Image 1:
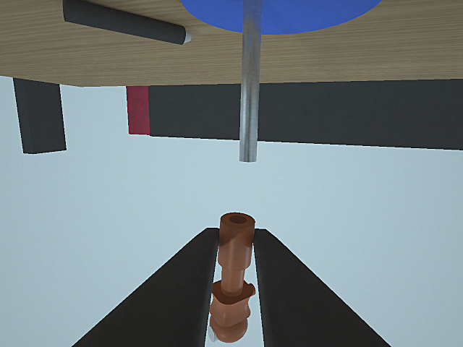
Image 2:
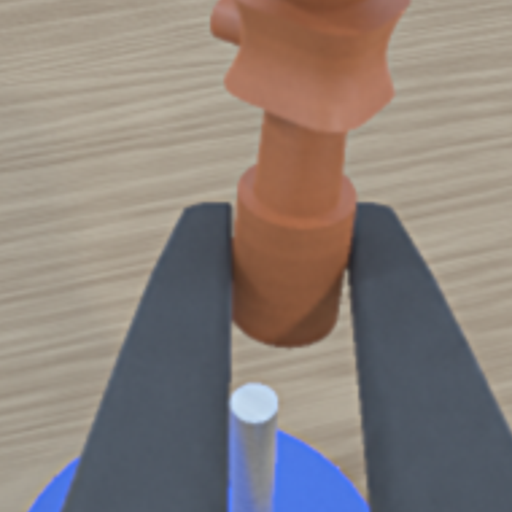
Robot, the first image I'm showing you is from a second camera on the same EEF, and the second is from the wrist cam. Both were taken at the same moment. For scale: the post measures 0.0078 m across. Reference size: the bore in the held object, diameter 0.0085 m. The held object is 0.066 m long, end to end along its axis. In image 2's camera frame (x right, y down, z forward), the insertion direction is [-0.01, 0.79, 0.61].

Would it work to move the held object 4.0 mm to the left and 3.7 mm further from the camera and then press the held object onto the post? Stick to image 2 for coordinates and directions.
No. Swing the held object's rear end 3° to the left and 4° nearer to the camera, pivoting on its leading end. Then make that move, and push it straight on.
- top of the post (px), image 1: (247, 160)
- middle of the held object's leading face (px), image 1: (237, 219)
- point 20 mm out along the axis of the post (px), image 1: (246, 203)
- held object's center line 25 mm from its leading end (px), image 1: (233, 266)
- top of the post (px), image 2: (254, 402)
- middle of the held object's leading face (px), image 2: (283, 309)
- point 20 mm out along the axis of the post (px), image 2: (256, 320)
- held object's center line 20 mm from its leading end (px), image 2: (296, 201)
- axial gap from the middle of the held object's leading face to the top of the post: 26.7 mm
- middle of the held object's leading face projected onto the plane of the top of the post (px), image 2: (278, 422)
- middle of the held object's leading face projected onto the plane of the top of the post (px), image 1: (239, 161)
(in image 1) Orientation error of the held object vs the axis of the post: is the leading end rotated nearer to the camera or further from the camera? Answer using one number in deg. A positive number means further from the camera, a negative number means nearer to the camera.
-4
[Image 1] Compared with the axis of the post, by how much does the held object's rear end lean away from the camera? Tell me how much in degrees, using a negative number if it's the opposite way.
+4
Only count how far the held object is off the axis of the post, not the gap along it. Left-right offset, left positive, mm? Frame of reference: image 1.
3.8 mm
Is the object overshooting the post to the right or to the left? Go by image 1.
left
